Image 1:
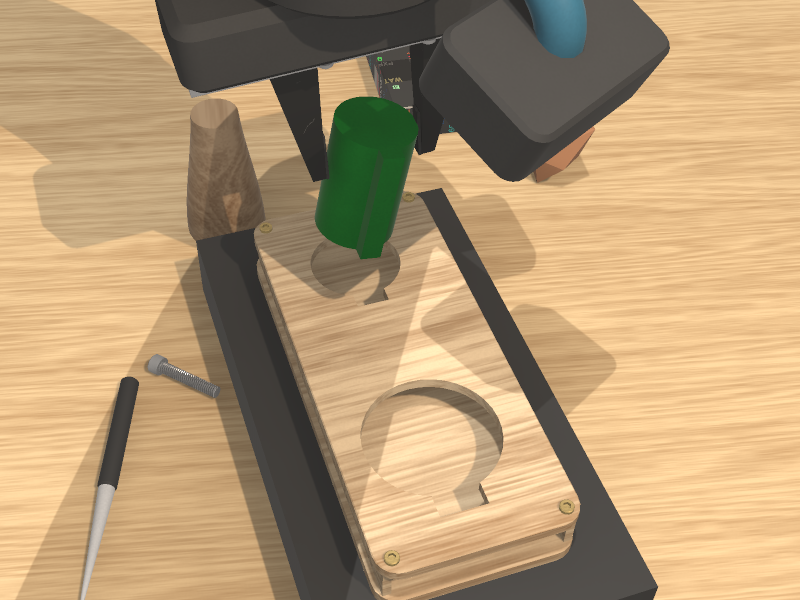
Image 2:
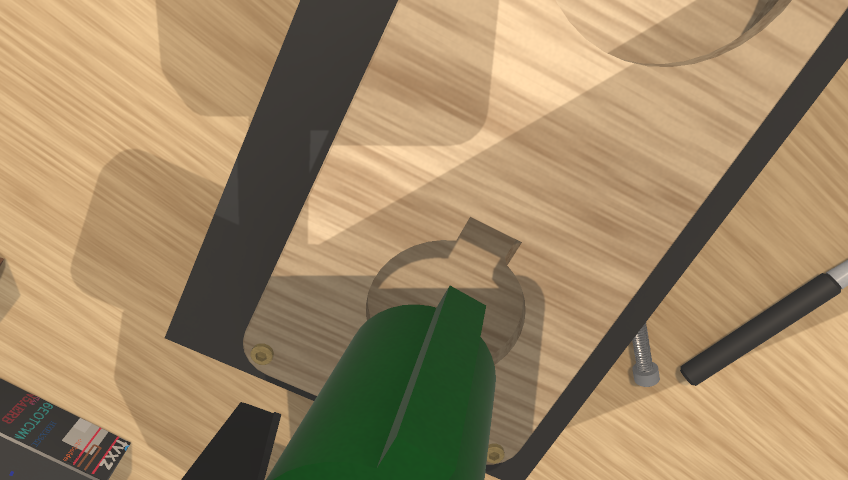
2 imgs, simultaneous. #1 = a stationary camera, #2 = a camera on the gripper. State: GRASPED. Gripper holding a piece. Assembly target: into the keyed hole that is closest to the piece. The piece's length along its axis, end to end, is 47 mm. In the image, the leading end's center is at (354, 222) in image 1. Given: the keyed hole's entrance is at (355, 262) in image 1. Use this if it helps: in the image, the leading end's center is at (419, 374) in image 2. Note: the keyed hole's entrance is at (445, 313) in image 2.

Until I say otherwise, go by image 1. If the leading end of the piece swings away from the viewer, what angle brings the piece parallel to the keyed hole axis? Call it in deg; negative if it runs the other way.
2

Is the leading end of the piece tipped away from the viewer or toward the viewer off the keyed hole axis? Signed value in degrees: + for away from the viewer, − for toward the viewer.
-2

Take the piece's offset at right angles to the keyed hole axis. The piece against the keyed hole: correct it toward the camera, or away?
toward the camera

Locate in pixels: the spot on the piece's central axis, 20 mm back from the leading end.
(363, 181)

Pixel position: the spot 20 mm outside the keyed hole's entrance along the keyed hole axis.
(355, 224)

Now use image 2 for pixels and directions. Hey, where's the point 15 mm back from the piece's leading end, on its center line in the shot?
(404, 417)

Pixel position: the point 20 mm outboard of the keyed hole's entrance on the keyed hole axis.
(446, 367)

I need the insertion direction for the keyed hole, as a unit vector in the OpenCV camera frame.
[0.03, -0.39, 0.92]

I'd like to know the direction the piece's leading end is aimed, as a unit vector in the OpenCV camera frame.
[0.17, -0.30, 0.94]

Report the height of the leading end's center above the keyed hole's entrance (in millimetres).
14.0

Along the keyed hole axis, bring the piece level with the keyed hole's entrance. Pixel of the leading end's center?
(421, 336)

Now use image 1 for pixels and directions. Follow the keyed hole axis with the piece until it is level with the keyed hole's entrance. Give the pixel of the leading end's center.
(354, 248)
